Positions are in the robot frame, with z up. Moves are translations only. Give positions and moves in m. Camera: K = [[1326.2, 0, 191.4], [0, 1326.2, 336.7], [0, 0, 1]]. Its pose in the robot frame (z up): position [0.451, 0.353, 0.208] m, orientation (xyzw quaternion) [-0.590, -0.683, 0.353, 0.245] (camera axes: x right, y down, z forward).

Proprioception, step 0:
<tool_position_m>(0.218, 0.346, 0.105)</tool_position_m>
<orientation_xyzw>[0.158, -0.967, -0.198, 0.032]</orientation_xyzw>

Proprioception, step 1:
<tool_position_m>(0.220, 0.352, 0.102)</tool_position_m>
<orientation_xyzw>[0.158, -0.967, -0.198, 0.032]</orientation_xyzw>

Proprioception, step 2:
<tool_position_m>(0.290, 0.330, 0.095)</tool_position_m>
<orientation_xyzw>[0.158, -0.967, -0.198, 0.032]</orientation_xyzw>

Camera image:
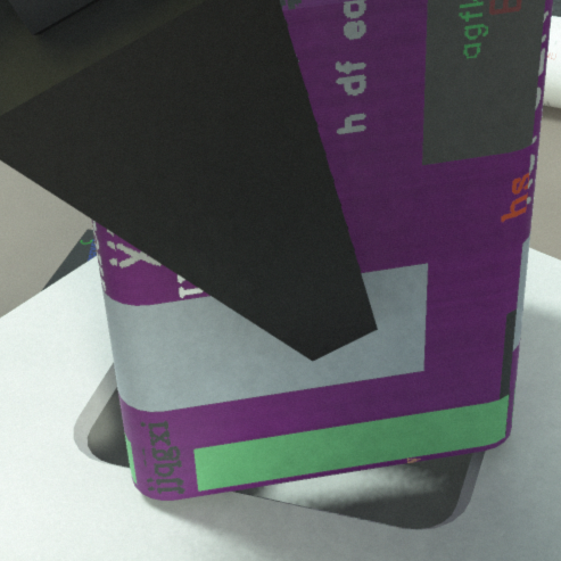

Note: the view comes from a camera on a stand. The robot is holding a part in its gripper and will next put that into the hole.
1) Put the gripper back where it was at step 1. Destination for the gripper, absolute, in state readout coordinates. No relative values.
(0.220, 0.352, 0.102)
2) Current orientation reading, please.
[0.158, -0.967, -0.198, 0.032]
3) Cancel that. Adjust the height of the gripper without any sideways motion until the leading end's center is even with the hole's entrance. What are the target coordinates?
(0.290, 0.330, 0.094)
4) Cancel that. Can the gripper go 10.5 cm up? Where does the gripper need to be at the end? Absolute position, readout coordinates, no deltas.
(0.290, 0.330, 0.200)
